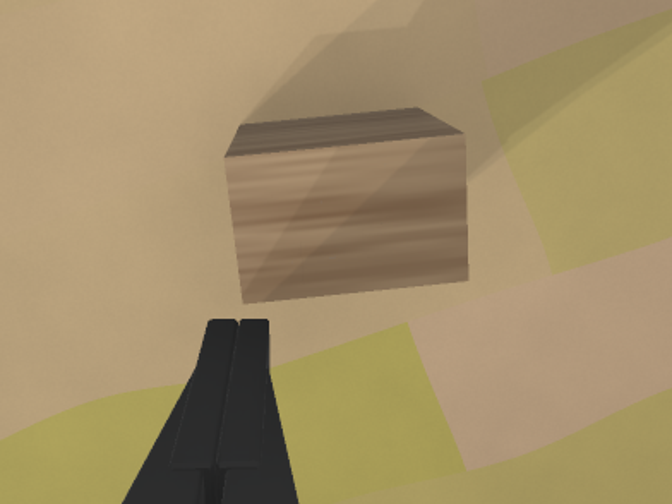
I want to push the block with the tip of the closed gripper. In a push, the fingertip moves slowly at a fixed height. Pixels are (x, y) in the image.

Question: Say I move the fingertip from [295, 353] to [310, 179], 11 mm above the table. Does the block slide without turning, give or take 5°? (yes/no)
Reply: no
